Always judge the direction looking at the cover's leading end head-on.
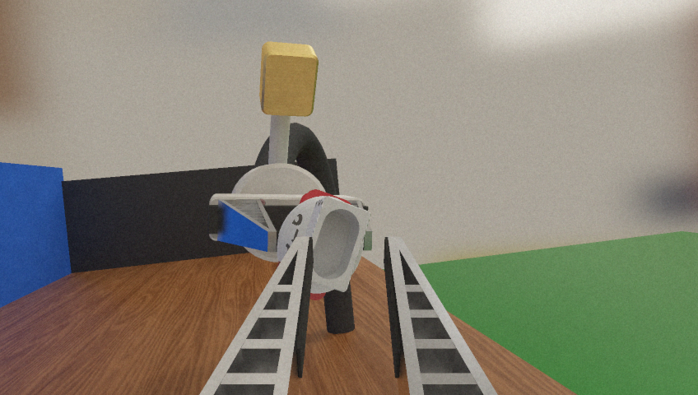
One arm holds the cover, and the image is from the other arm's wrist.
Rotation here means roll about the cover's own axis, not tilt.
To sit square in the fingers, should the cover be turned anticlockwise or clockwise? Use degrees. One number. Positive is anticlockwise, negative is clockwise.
+20
